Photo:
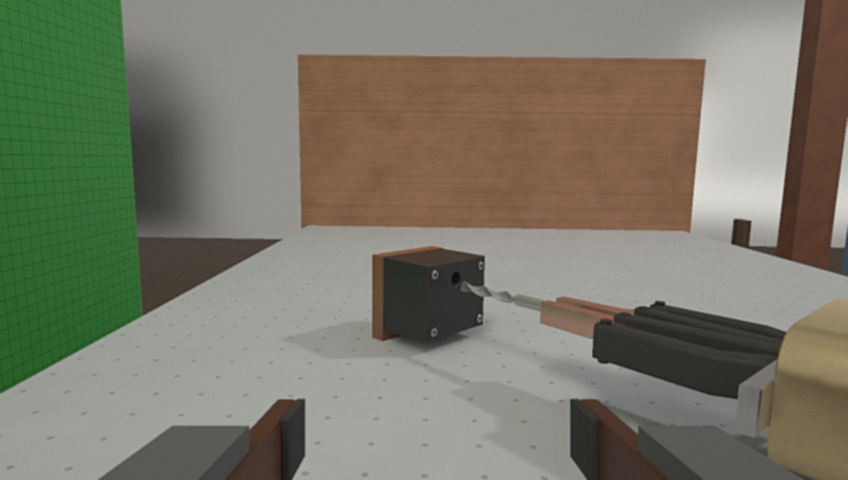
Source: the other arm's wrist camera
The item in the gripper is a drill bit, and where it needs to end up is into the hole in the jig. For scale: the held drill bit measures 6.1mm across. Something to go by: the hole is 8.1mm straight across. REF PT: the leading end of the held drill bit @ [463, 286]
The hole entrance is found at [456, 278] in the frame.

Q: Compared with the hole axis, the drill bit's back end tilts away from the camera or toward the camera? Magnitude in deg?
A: Toward, 4 degrees

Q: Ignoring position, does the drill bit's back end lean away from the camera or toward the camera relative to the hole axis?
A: Toward

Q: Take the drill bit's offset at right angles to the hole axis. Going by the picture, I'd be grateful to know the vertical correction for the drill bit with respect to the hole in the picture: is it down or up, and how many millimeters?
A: Up, 3.3 mm

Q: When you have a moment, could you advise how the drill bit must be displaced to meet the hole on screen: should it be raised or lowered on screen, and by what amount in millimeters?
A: Raised, 3.3 mm

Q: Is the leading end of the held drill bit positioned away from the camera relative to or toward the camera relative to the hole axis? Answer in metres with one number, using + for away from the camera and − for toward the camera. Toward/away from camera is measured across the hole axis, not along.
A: -0.0012
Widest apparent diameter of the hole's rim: 14 px
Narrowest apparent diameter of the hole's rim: 9 px
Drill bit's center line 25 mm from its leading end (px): [496, 294]
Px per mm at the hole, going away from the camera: 1.1
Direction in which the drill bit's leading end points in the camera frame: [-0.66, -0.13, 0.74]
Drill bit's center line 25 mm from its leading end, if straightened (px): [498, 294]
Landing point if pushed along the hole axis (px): [453, 283]
